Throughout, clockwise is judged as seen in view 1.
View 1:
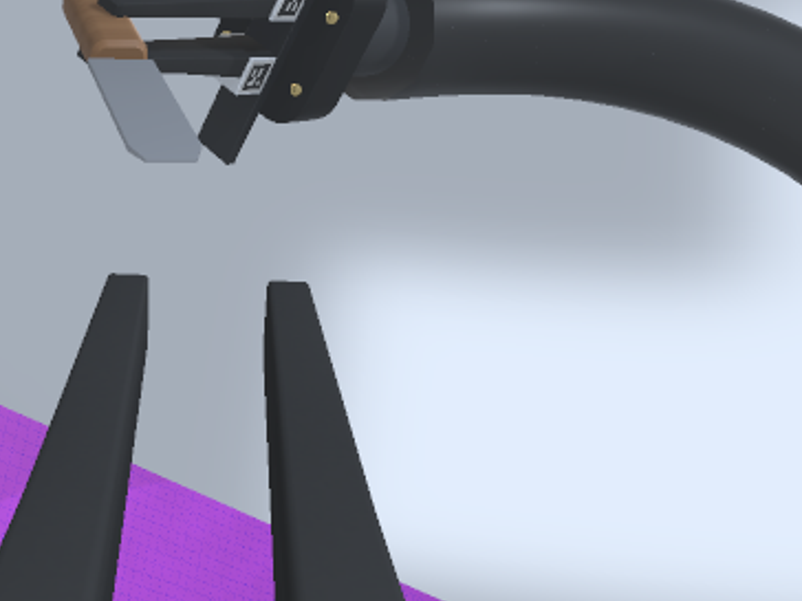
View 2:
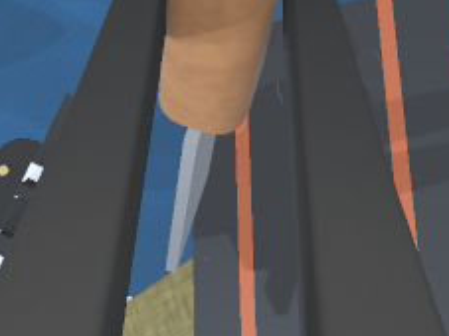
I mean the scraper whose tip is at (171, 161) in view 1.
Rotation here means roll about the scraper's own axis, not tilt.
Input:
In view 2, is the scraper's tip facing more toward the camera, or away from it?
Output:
away

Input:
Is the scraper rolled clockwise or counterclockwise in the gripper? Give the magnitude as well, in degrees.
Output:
counterclockwise, 14°

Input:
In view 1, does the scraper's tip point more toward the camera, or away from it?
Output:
toward
